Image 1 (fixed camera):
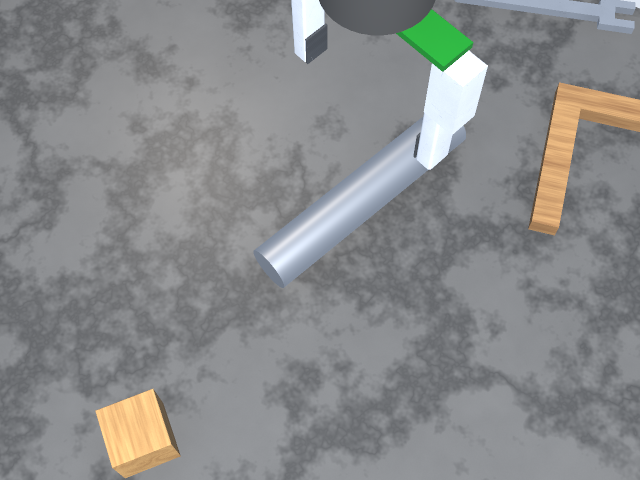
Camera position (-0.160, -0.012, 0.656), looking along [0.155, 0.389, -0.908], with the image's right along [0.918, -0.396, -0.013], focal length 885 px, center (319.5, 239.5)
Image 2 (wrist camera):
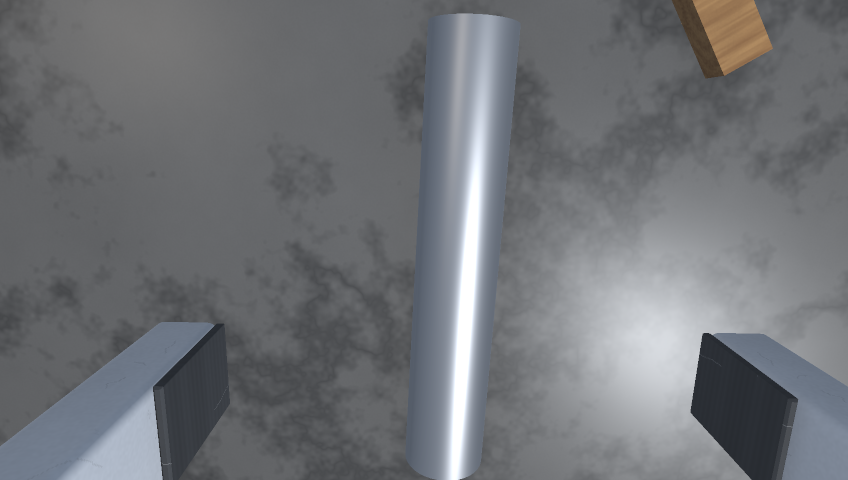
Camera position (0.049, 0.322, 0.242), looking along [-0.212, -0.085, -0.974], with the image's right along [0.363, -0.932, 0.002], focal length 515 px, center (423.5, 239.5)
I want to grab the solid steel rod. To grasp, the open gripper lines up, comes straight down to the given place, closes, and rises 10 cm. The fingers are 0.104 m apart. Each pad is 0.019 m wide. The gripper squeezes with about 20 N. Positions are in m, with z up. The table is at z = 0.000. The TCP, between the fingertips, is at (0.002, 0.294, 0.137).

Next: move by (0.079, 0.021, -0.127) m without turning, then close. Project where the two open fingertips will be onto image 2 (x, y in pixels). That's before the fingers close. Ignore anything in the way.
(342, 49) and (585, 55)

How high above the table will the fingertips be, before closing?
0.010 m

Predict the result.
It swings in the fingers, since they grip too far from its center of mass.

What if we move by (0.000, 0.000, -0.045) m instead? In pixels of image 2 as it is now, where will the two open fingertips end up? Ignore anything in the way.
(281, 296) and (620, 303)

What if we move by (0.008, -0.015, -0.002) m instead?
(305, 353) and (767, 362)

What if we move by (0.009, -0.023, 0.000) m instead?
(340, 362) and (807, 371)
